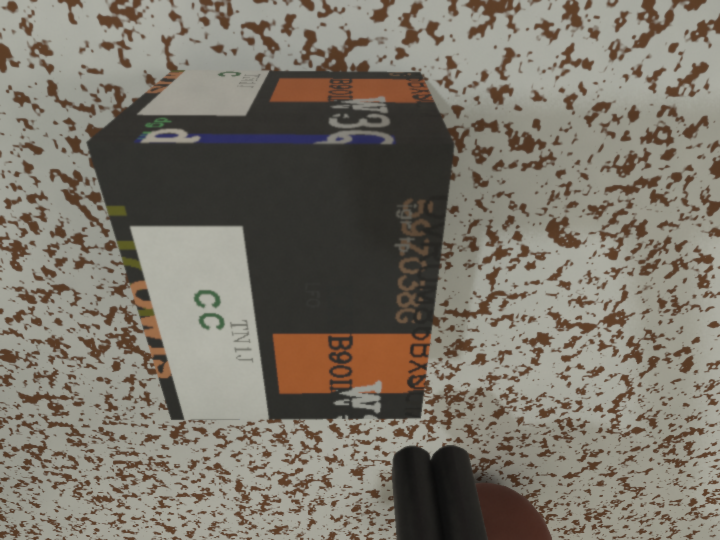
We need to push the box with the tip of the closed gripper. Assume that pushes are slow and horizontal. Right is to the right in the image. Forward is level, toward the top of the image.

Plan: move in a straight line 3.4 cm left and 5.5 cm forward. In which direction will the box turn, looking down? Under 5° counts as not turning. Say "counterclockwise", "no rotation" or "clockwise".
no rotation
